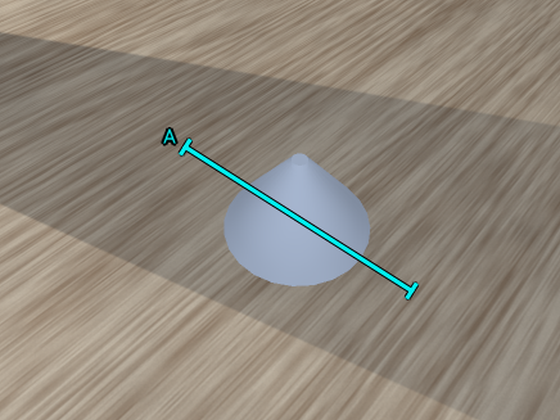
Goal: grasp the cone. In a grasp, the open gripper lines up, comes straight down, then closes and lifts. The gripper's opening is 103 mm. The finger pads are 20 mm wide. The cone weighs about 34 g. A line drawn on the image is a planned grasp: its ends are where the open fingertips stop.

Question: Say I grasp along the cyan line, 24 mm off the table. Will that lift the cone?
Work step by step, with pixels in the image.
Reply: Open fingertips: [185, 147] and [411, 290]
Way in: clear.
The fingers overlap it by 12 mm from their tips.
They meet a corner or a slope.
That's too steep for friction to hold.
Answer: No.
